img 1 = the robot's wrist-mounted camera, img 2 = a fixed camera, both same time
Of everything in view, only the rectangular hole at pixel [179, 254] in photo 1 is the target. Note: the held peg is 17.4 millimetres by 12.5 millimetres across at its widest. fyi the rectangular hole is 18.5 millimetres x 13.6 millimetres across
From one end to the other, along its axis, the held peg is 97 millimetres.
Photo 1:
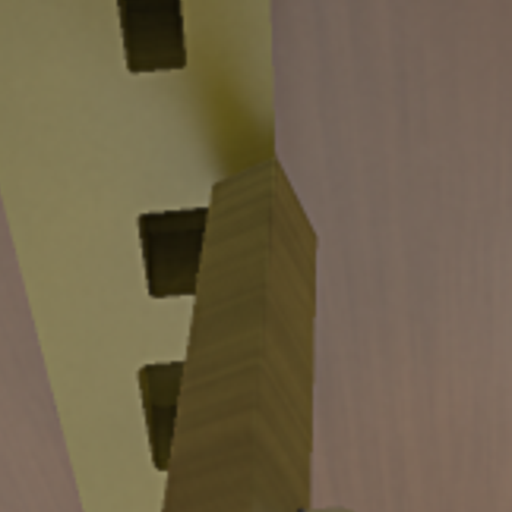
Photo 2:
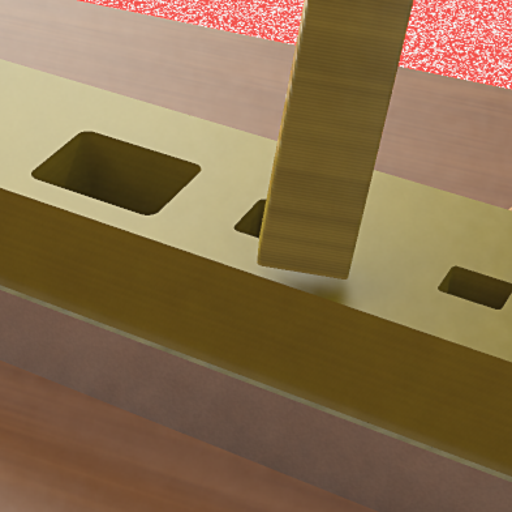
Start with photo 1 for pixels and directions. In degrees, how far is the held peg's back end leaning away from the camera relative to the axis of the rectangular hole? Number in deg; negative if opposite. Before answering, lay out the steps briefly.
If it were straight, the held peg would be seen about 33° from end-on
It's seen about 30° from end-on
Its back end leans 33 - 30 = 3° toward the camera, so its leading end points away from the camera
So: -3
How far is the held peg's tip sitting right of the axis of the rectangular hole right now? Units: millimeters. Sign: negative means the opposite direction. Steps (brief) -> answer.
Leading end at [265, 213], rectangular hole at [179, 254]
Gap along the axis ≈ 5.9 mm
Pushed straight in, it lands at [262, 194]
Its miss has a component of 88.6 px right
Scale that way ≈ 5.59 px/mm
Offset = 88.6 / 5.59 = 15.8 mm
So: 15.8
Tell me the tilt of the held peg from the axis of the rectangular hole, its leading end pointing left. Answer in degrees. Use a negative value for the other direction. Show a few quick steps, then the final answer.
Leading end at [265, 213]
50 mm back along its center line: [249, 399]
If it were straight, that would be at [298, 411]
The difference has a component of 48.2 px left
At about 7.09 px/mm, that's 48.2 / 7.09 = 6.8 mm
Its back end leans asin(6.8 / 50) = 8° that way, so its leading end points right
So: -8
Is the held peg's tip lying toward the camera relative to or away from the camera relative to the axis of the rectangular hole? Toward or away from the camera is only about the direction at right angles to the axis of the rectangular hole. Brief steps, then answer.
Photo 1: leading end at [265, 213], rectangular hole at [179, 254]
Photo 2: leading end at [303, 256], rectangular hole at [286, 226]
Let g be the gap along the axis, d the offset away from photo 1's camera, and s the offset to the right in photo 1
s ≈ 15.9 mm
In photo 1 it looks -5.8 mm out along the axis: 0.57 g + 0.82 d - 0.06 s = -5.8
In photo 2 it looks -5.5 mm out along the axis: 0.83 g + 0.2 d - 0.52 s = -5.5
Solving: g = 5.7 mm, d = -9.9 mm
So: toward
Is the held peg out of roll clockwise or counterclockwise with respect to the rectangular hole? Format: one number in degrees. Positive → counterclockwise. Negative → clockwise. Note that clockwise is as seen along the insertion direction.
23
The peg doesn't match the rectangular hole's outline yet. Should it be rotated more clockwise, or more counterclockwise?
It should be rotated more clockwise.
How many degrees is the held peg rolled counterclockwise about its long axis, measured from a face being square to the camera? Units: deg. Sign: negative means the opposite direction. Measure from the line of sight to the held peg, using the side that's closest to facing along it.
30
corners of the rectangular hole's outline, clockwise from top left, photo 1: [136, 214], [213, 206], [220, 292], [149, 299]
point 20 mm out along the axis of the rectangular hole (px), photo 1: [185, 322]
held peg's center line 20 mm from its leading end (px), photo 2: [323, 162]
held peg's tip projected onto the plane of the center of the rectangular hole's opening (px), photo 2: [300, 281]
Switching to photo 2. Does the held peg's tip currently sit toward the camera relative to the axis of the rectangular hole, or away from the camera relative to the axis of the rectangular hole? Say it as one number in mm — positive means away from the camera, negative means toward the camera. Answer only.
-18.4
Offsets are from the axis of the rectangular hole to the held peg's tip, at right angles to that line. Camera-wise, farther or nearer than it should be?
Nearer
